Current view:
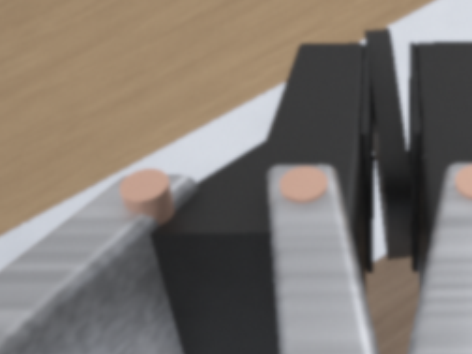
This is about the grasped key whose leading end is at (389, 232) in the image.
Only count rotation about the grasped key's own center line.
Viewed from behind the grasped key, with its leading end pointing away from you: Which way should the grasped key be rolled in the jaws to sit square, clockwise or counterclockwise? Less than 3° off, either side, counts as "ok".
Clockwise
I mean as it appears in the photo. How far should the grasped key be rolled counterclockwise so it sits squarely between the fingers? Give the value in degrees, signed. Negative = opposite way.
-6
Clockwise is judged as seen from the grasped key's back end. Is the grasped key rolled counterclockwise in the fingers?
Yes
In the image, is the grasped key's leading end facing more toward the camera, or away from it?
Away
